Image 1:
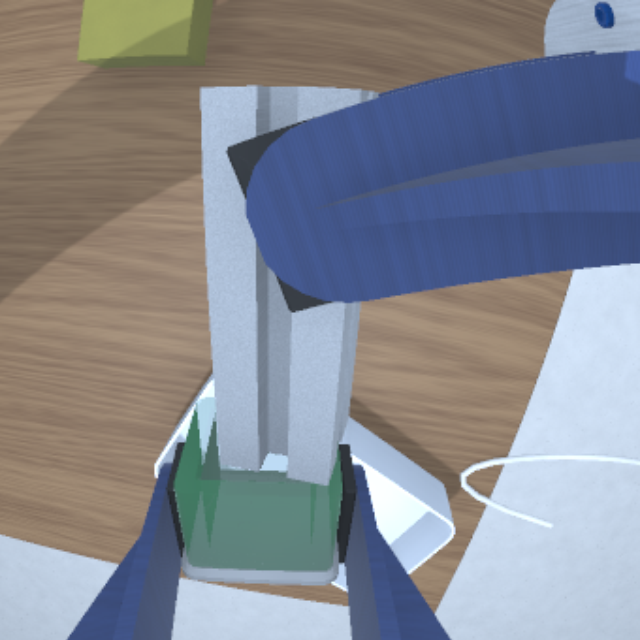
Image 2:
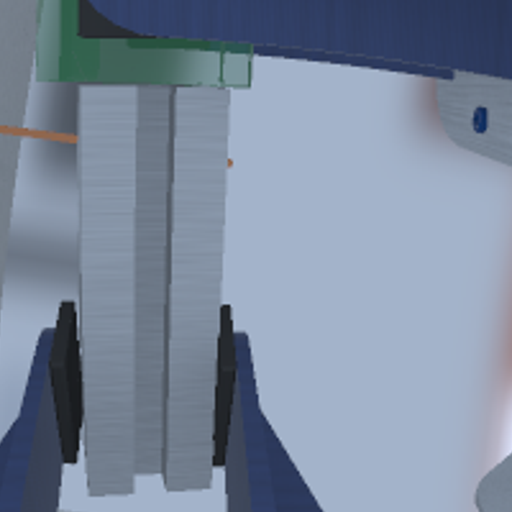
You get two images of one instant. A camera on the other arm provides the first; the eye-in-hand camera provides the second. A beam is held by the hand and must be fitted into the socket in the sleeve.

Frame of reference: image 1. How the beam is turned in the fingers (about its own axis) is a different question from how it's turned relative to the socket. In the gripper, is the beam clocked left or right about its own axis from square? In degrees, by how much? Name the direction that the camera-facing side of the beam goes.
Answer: 8.5 degrees left
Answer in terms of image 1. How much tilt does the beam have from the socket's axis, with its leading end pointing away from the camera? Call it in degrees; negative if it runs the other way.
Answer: 0.8
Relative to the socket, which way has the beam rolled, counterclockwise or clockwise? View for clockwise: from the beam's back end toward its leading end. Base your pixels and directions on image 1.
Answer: clockwise
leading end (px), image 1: (287, 440)
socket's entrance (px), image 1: (261, 441)
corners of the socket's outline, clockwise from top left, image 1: (215, 408), (314, 411), (317, 480), (199, 476)
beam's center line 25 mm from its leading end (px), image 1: (291, 322)
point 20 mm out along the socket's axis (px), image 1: (260, 349)
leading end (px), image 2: (147, 84)
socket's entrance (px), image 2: (152, 82)
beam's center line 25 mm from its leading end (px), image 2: (144, 249)
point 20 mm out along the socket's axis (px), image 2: (147, 209)
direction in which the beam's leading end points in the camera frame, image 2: [0.03, -0.95, -0.33]
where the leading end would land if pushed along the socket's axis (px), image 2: (147, 82)
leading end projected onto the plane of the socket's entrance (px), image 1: (287, 441)
